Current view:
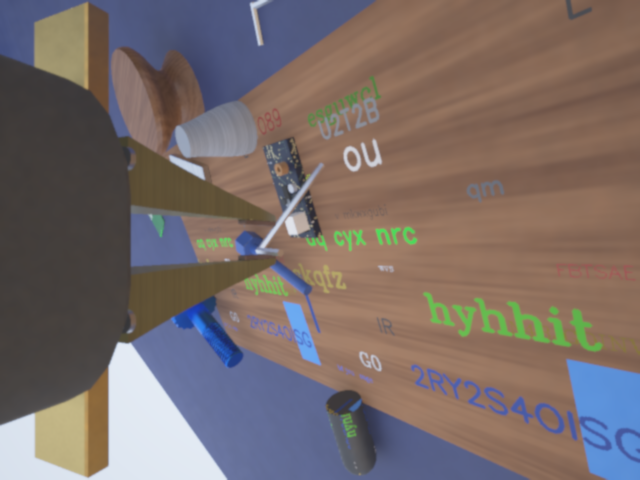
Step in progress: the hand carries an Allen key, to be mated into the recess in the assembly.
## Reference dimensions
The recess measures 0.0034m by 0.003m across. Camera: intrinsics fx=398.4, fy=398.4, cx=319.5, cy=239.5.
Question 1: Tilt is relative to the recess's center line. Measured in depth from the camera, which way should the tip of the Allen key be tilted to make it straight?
Away from the camera
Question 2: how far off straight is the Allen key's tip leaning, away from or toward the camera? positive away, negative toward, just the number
-4°
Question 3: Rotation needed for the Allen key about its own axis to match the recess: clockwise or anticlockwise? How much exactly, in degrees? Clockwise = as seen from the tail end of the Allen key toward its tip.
Unclear from this view: probably between 36 degrees clockwise and 36 degrees anticlockwise. A closer look or another angle would help.
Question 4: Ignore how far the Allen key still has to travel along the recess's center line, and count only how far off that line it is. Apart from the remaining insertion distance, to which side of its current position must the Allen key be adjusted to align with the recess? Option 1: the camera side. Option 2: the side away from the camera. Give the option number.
2
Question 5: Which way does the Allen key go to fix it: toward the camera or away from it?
Away from the camera, 42 mm.
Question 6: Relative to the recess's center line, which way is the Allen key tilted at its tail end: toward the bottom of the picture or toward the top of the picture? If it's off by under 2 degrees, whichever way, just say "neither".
Down
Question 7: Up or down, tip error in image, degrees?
Up 31°
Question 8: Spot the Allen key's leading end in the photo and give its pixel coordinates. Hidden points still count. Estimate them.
(322, 164)
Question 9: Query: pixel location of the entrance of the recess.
(278, 169)
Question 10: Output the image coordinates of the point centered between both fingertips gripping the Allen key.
(272, 240)
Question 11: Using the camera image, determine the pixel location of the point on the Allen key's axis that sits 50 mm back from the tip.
(262, 248)
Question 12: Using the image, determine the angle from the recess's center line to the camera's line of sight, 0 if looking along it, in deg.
58 degrees
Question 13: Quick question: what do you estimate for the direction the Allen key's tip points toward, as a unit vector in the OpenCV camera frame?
[0.52, -0.79, 0.33]
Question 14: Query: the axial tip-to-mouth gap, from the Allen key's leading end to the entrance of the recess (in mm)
2 mm
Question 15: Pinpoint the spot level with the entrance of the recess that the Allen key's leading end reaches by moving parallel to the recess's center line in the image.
(325, 163)
